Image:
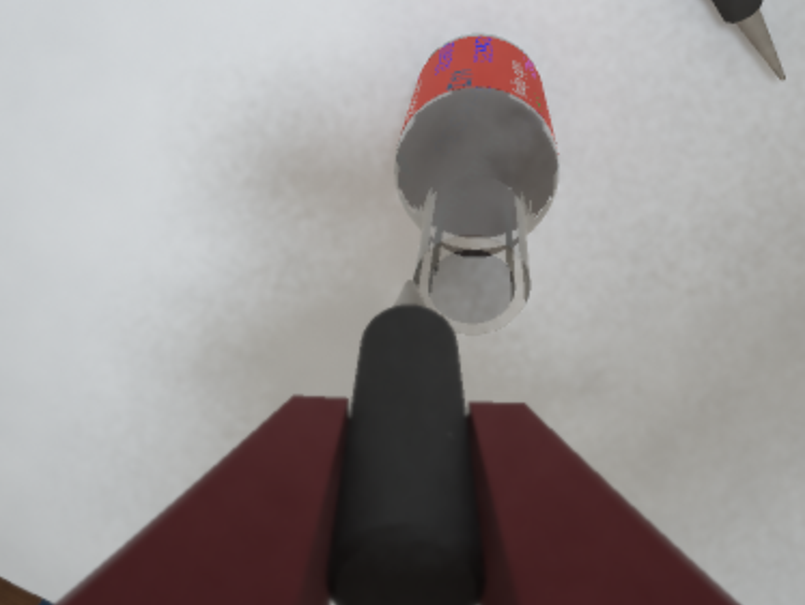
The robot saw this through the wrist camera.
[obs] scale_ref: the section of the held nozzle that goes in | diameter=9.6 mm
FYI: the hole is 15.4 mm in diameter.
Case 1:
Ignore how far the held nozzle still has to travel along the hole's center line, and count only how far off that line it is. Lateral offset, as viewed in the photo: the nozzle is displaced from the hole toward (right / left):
Left
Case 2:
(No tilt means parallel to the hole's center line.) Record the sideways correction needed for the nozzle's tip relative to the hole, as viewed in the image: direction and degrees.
Right, 4°
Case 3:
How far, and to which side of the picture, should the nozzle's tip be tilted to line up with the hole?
4° to the right
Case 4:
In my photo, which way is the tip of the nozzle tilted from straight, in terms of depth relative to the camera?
Away from the camera
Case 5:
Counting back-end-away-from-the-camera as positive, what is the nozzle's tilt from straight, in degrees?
-11 degrees
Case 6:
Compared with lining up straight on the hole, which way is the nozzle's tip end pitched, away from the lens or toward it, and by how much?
Away from the lens, 11°
